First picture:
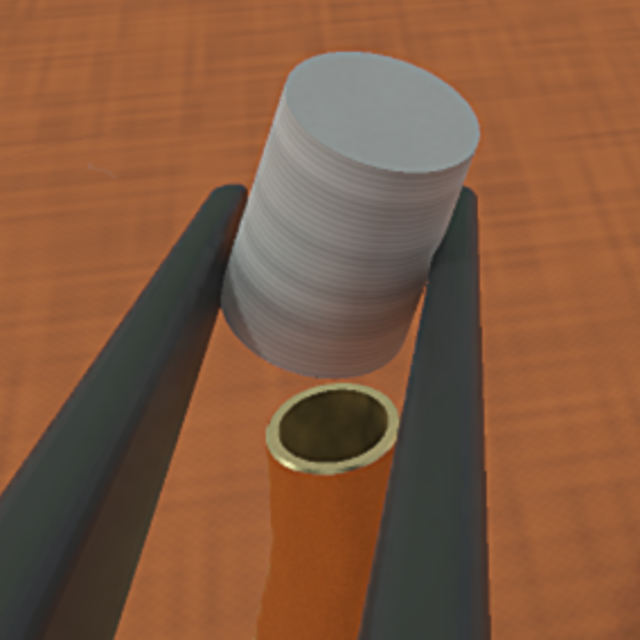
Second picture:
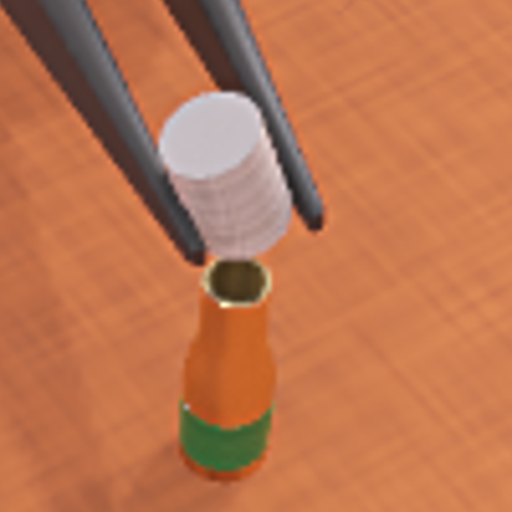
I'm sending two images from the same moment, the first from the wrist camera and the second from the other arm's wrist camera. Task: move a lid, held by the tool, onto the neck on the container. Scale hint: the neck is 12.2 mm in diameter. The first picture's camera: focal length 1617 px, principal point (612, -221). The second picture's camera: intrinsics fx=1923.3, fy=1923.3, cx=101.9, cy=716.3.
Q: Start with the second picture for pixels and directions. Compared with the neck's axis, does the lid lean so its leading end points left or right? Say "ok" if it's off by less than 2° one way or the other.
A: right
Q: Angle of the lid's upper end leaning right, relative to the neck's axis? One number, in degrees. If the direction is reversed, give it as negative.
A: -18
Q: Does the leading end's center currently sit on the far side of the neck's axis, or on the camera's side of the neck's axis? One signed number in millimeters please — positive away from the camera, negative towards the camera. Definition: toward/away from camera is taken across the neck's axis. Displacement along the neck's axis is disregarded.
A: 1.7
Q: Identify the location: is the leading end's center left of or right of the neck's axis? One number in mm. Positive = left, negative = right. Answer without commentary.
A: -0.3
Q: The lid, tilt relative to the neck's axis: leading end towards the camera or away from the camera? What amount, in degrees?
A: away, 6°
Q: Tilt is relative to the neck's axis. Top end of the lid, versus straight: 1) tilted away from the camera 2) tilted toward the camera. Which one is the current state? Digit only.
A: 2
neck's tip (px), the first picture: (333, 425)
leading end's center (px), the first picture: (314, 311)
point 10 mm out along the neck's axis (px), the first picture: (329, 331)
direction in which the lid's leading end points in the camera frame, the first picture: [-0.33, 0.89, 0.32]
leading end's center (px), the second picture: (244, 218)
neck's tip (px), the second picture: (237, 279)
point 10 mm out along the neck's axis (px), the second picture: (240, 239)
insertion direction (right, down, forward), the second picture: [0.00, 0.48, 0.88]
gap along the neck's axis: 13.0 mm
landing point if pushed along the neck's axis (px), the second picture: (239, 272)
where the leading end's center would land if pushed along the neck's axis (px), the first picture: (320, 435)
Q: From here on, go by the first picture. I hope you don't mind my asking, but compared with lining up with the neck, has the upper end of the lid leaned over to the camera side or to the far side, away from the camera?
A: Camera side
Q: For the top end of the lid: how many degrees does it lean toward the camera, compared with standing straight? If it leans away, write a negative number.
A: +6°
